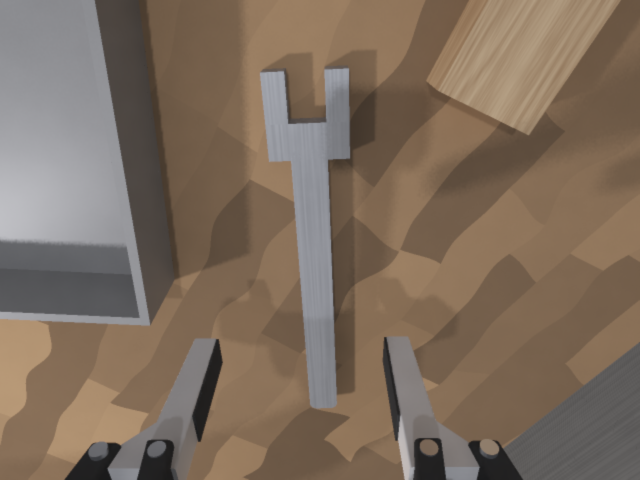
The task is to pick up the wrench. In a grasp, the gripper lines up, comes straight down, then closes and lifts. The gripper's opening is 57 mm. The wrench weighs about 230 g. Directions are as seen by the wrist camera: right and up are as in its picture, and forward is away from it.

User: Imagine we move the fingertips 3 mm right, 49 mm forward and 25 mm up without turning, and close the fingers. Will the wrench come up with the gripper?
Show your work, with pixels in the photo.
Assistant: Open fingertips: [250, 269] and [373, 268]
Their height above the table: 15 mm
Way in: clear.
Between the pads: nothing. They close 6 mm short of it.
Answer: No

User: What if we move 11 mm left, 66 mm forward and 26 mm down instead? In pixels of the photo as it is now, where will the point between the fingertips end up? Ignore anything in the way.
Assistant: [286, 368]

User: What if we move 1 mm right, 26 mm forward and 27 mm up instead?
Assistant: [306, 268]

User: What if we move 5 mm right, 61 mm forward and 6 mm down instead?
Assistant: [317, 330]

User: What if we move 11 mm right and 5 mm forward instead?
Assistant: [332, 346]

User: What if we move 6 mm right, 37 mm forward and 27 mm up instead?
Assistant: [318, 267]

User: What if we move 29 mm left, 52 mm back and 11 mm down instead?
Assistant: [167, 453]

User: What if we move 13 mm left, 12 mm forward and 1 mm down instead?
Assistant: [269, 345]

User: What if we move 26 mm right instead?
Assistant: [375, 349]
